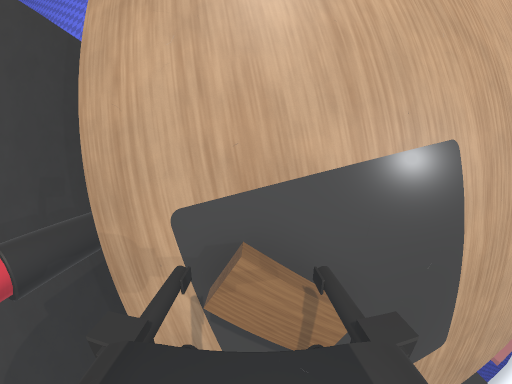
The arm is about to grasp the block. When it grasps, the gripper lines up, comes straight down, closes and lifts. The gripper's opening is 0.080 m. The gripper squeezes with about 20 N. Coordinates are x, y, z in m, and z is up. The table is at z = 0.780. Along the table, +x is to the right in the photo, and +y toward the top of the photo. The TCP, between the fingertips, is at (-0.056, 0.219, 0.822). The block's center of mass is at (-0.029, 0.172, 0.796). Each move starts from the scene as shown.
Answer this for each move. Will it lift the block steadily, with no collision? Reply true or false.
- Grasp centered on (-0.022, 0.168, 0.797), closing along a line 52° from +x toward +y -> true
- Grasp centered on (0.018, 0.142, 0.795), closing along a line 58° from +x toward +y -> true
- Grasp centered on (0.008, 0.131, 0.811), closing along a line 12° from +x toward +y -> false
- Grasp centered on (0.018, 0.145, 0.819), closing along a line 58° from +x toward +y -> false
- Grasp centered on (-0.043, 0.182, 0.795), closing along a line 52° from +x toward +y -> true
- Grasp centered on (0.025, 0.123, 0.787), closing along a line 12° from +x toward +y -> false
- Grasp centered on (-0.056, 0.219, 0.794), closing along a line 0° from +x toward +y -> false
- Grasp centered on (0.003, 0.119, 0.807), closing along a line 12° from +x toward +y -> false
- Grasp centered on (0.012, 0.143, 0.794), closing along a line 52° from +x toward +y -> true
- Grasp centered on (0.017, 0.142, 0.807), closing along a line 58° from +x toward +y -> true
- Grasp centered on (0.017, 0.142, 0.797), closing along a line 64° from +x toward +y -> true
